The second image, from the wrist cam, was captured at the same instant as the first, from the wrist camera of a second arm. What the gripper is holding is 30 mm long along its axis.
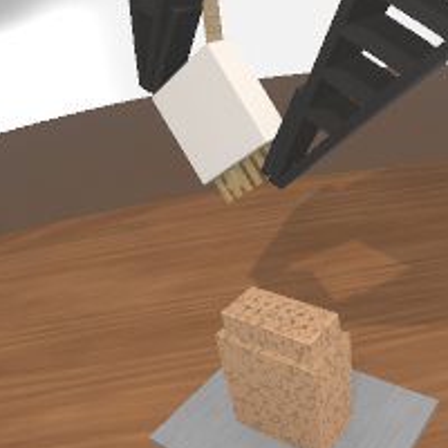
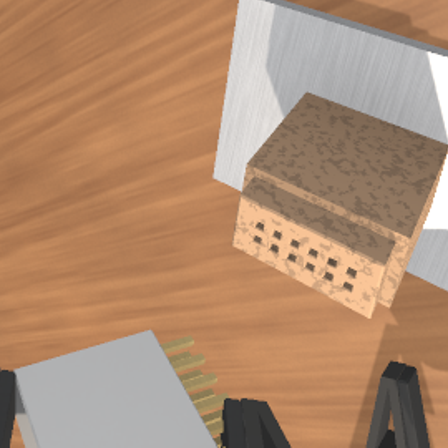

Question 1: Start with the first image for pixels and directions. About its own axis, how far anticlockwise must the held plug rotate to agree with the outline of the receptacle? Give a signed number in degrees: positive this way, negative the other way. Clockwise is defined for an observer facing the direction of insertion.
-1.6
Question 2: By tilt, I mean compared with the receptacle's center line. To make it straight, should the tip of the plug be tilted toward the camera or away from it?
The tip should be tilted 22.5° away from the camera.
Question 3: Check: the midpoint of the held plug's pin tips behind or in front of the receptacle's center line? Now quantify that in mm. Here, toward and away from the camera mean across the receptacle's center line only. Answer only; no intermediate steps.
1 mm in front
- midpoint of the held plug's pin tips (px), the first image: [259, 184]
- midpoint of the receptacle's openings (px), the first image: [278, 312]
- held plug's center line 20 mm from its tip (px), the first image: [212, 106]
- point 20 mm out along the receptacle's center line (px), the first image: [269, 242]
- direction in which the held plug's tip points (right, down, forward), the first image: [0.50, 0.83, 0.26]
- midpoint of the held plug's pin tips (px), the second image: [220, 395]
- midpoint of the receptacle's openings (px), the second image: [301, 255]
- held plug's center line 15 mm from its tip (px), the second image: [132, 425]
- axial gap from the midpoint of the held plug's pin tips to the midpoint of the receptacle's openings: 35 mm
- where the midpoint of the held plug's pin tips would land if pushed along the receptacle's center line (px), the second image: [302, 258]
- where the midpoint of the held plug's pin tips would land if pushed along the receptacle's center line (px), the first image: [277, 313]
